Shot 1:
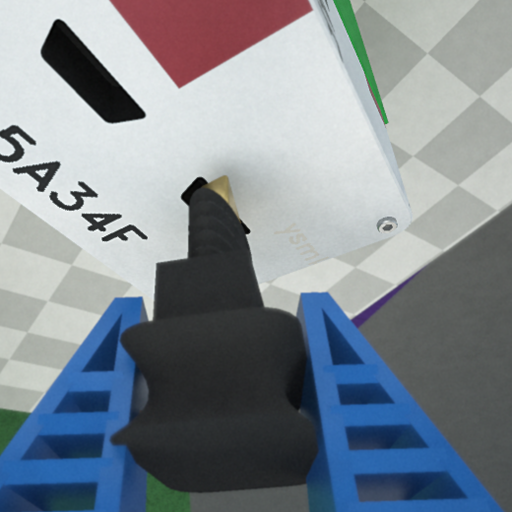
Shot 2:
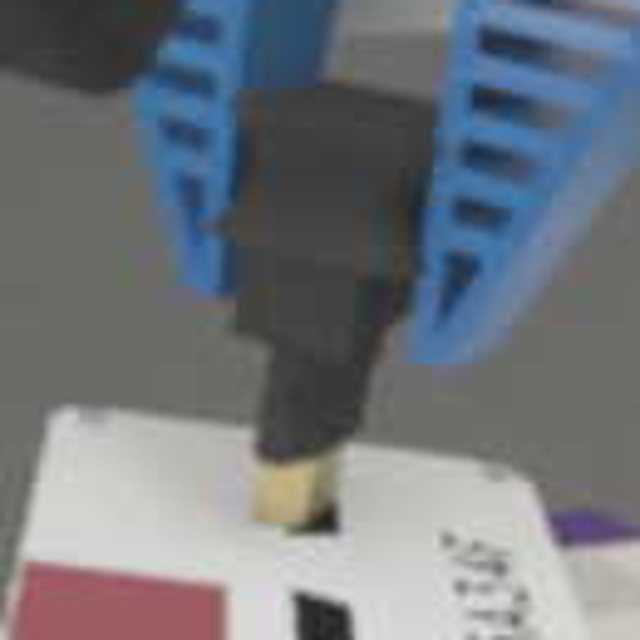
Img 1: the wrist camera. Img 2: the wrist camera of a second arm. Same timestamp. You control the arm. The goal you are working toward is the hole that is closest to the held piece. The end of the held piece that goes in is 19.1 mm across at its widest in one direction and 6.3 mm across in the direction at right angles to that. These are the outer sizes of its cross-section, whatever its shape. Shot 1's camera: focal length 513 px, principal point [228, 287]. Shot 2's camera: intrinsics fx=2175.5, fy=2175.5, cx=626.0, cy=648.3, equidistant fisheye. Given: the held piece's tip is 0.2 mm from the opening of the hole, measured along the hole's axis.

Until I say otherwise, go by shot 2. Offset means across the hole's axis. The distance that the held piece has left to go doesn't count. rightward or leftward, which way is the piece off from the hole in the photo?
leftward
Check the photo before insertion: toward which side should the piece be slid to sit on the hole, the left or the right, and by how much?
The right, 2 mm
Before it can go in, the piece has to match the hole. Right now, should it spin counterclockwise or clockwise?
counterclockwise
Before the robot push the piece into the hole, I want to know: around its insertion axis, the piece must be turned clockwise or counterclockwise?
Counterclockwise
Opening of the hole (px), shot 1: [214, 212]
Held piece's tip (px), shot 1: [221, 209]
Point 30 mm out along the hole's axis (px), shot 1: [215, 340]
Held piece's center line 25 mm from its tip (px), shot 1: [224, 314]
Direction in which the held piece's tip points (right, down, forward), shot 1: [-0.03, -0.83, 0.56]
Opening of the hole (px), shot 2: [312, 511]
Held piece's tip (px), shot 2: [297, 507]
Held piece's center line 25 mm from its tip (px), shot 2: [330, 316]
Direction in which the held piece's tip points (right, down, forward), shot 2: [-0.21, 0.90, 0.37]
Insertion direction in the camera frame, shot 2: [-0.21, 0.90, 0.38]
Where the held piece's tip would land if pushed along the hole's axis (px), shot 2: [297, 509]
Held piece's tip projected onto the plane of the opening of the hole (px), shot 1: [221, 208]
